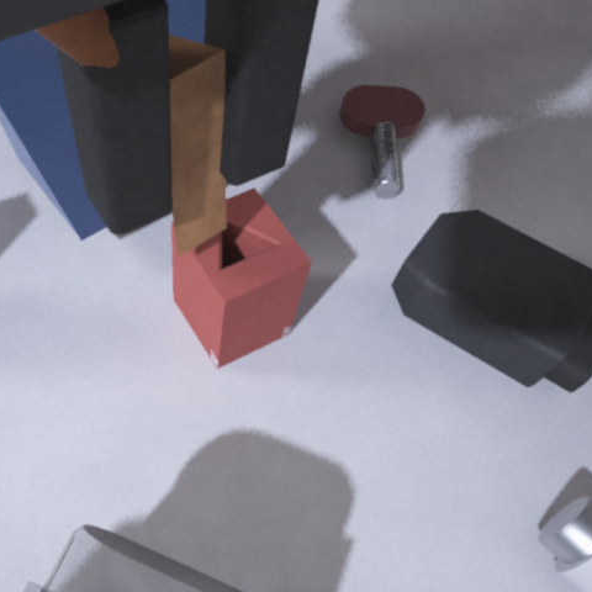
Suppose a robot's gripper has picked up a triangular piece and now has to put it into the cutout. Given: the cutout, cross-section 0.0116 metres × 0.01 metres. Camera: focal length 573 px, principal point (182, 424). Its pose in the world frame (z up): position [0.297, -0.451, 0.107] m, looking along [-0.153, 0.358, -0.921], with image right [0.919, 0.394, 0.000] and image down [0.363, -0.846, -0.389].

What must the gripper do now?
Tilt the triangular piece's rear end 4° right and 3° away from the camera, pivoting on its leading end. Roll it 5° clockwise, as seen from its rear end. Move the triangular piece 8.5 mm right and 2.5 mm away from the camera. Then slide it straight in.
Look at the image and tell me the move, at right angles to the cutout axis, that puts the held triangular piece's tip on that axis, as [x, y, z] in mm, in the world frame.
[7.3, 5.1, 0.0]
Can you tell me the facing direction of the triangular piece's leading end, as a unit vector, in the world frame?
[0.05, 0.07, -1.00]
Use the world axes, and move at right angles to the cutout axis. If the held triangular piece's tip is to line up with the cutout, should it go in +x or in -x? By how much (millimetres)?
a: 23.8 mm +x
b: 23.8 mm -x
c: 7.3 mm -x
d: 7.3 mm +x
d
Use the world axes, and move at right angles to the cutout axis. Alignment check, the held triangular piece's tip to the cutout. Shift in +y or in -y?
+y
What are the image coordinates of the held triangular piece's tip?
(193, 231)
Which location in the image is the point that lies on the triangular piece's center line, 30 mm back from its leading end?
(178, 71)
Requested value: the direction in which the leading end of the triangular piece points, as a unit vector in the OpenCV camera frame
[0.08, 0.35, 0.93]
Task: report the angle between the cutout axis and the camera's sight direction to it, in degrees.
41°
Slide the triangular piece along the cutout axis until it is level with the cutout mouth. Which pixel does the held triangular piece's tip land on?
(192, 249)
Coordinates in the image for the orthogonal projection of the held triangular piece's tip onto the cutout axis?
(242, 223)
